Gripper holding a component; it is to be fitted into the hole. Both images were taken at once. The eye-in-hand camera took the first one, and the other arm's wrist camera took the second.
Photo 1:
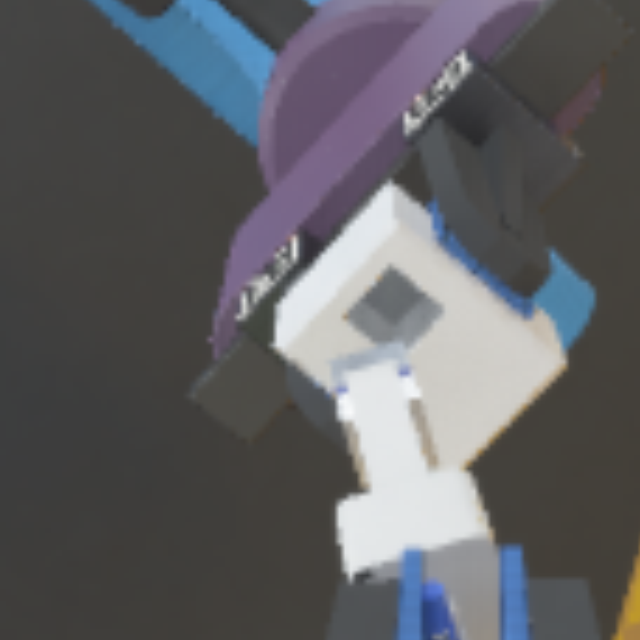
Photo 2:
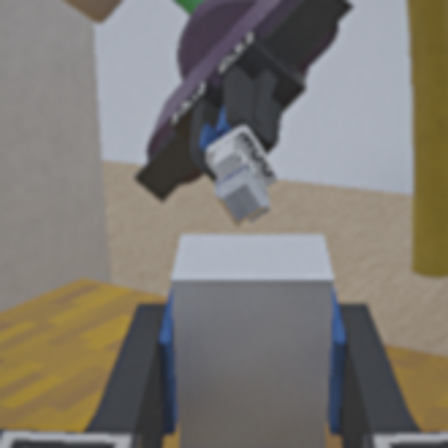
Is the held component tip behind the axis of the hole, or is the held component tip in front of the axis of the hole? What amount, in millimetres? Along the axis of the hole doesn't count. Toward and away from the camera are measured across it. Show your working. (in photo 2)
Photo 2: tip at (242, 202), hole at (239, 280)
Photo 1: tip at (372, 374), hole at (394, 314)
Let g be the gap along the axis, d the offset away from photo 2's camera, and s the offset to the right in photo 2
s ≈ -0.1 mm
In photo 2 it looks 16.4 mm out along the axis: 0.4 g - 0.92 d = 16.4
In photo 1 it looks 6.6 mm out along the axis: 0.32 g + 0.66 d + 0.68 s = 6.6
Solving: g = 30.4 mm, d = -4.6 mm
Answer: in front, 4.6 mm

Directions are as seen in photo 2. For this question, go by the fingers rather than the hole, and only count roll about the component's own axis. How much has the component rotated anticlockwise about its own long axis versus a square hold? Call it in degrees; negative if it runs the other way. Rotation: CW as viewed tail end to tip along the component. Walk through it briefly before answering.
Across its tip, its midline runs from (229, 210) to (254, 194)
Square in the fingers, that would run from (232, 212) to (252, 191)
So it's rolled about 13° anticlockwise
Answer: +13

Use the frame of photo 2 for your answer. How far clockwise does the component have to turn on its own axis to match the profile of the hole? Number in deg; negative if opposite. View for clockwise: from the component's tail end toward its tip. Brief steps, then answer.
Across its tip, its midline runs from (229, 210) to (254, 194)
Matched to the hole, that would run from (227, 202) to (256, 202)
So it's rolled about 33° clockwise
Answer: -33

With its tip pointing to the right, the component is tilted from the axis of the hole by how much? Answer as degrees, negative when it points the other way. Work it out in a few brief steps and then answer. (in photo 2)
Tip at (242, 202)
50 mm back along its center line: (241, 163)
If it were straight, that would be at (244, 143)
The difference has a component of 2.4 px to the left
At about 3.74 px/mm, that's 2.4 / 3.74 = 0.6 mm
Its tail end leans asin(0.6 / 50) = 1° that way, so its tip points to the right
Answer: +1

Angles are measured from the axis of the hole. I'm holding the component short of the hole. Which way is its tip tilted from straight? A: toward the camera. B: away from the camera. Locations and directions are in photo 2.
A

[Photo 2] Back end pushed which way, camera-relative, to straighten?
Toward the camera.
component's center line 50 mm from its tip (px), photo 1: (433, 600)
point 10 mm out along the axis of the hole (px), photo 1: (396, 339)
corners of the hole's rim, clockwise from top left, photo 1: (391, 264), (446, 311), (397, 363), (342, 317)
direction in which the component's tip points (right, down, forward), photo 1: [-0.15, -0.44, 0.88]
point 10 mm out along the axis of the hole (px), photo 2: (240, 259)
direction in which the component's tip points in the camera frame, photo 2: [0.02, 0.27, -0.96]
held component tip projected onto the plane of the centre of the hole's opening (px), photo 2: (239, 256)
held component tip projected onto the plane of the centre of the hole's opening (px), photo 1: (368, 293)
